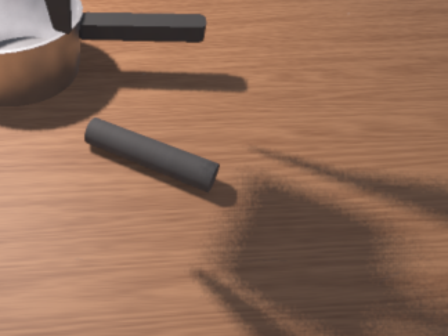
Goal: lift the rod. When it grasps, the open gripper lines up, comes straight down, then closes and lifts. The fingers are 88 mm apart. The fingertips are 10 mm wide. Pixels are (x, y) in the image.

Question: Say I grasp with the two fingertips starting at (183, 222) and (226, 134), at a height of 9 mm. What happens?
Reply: It's held firmly, and lifts cleanly.
